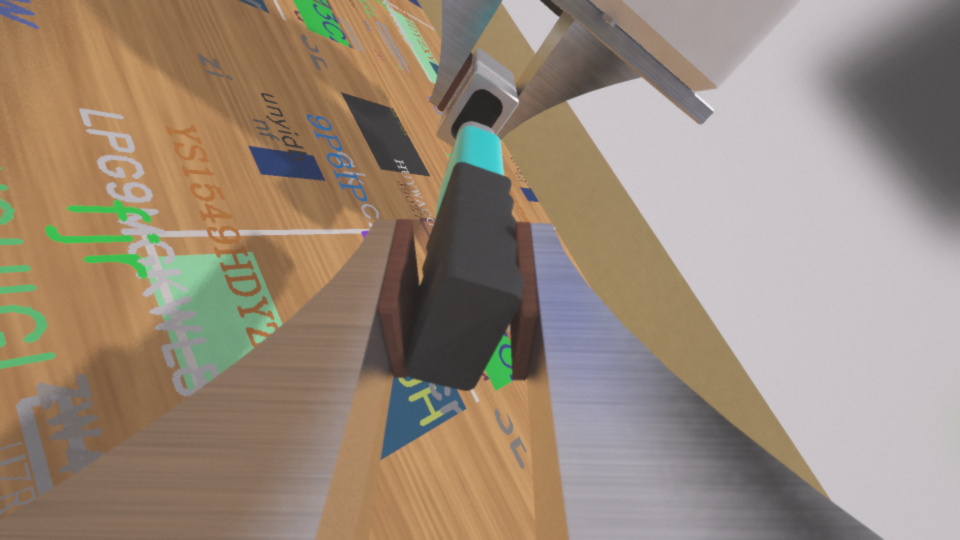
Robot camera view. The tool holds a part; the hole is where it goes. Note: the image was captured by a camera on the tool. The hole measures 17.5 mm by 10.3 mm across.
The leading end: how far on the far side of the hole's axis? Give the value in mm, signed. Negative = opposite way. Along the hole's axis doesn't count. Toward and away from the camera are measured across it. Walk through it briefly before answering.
Leading end at (470, 154), hole at (476, 119)
Gap along the axis ≈ 22.9 mm
Pushed straight in, it lands at (472, 125)
Its miss has a component of 6.0 px to the far side
Scale that way ≈ 3.35 px/mm
Offset = 6.0 / 3.35 = 1.8 mm
Final answer: 1.8

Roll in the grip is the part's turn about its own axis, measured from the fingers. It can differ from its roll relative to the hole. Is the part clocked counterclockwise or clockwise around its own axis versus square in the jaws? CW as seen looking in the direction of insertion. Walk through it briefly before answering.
Across its leading end, its midline runs from (453, 148) to (487, 160)
Square in the fingers, that would run from (452, 153) to (488, 154)
So it's rolled about 19° clockwise
Final answer: clockwise

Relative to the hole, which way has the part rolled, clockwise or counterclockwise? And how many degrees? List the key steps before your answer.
Across its leading end, its midline runs from (453, 148) to (487, 160)
Matched to the hole, that would run from (455, 144) to (485, 163)
So it's rolled about 14° counterclockwise
Final answer: 14° counterclockwise

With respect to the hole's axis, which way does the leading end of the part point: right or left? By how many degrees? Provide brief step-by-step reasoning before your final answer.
Leading end at (470, 154)
50 mm back along its center line: (464, 266)
If it were straight, that would be at (463, 267)
The difference has a component of 0.8 px right
At about 5.96 px/mm, that's 0.8 / 5.96 = 0.1 mm
Its back end leans asin(0.1 / 50) = 0° that way
Final answer: 0°
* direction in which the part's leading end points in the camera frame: [0.00, -0.59, 0.81]
